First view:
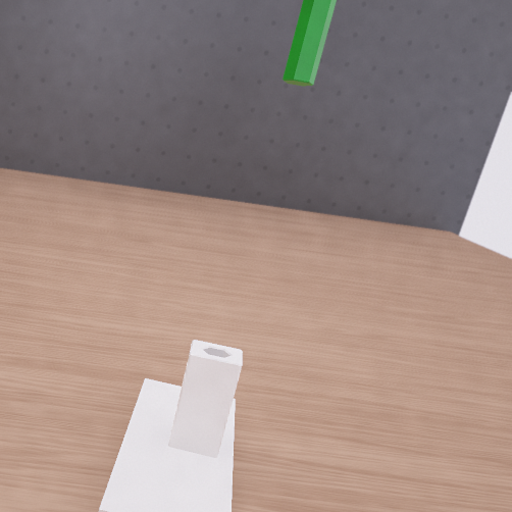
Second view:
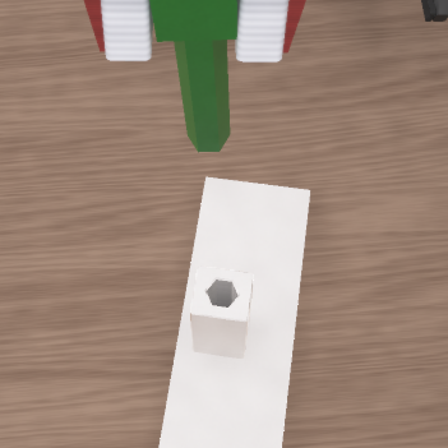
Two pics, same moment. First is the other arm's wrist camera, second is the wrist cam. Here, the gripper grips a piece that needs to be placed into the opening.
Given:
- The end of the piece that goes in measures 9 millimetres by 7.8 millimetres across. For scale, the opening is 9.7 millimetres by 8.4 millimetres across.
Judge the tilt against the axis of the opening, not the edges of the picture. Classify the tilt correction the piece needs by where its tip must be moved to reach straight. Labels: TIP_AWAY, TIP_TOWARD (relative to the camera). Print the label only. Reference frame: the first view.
TIP_AWAY
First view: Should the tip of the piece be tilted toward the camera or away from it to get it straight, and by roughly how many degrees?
Away from the camera, 7°
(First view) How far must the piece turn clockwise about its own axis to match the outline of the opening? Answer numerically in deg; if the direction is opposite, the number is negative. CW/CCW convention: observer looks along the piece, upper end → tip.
9
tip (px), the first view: (297, 83)
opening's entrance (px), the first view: (216, 351)
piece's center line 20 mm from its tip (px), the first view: (317, 9)
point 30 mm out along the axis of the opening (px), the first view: (238, 266)
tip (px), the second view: (208, 135)
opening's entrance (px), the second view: (222, 292)
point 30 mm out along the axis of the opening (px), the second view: (223, 250)
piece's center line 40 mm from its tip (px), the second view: (199, 34)
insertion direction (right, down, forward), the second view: [0.05, 0.46, 0.89]
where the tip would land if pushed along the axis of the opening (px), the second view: (209, 290)
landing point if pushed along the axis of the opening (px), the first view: (227, 354)
